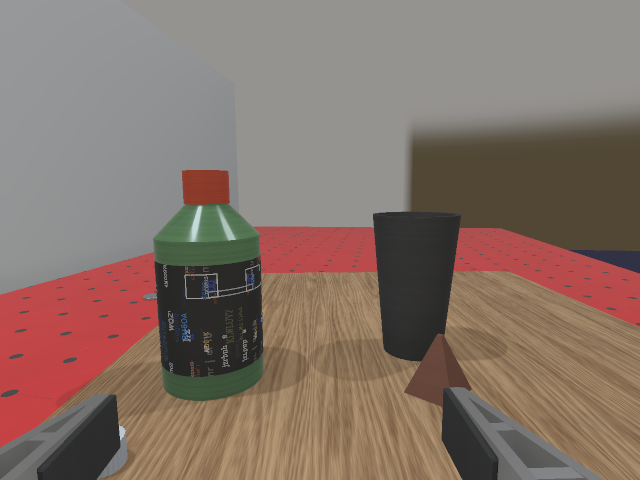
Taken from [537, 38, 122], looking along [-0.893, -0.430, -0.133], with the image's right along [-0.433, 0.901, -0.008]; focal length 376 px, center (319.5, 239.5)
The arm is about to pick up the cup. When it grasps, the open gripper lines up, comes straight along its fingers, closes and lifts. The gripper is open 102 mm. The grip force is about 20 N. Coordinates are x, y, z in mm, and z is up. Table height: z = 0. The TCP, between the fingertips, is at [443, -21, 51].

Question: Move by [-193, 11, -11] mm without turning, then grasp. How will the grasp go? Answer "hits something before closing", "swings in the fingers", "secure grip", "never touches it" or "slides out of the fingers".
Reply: secure grip
